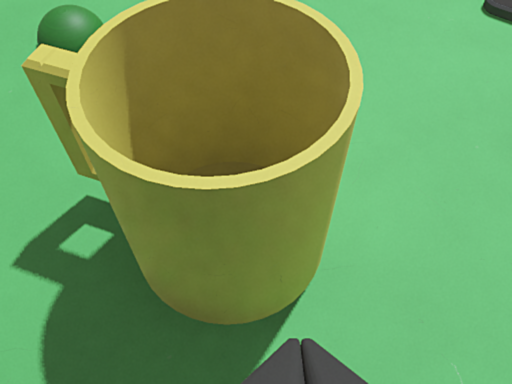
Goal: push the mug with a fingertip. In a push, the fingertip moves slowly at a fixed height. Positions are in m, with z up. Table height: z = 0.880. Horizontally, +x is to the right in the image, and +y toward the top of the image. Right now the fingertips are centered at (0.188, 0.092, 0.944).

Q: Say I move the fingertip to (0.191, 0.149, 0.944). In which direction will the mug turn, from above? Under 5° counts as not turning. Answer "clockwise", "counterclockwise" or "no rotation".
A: counterclockwise

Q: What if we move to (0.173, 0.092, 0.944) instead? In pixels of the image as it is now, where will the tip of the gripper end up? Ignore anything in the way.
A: (242, 355)

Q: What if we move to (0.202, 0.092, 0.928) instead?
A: (346, 371)

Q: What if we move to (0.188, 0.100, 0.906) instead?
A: (289, 362)

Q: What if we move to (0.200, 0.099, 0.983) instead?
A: (379, 262)

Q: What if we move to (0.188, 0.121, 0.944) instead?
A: (293, 252)
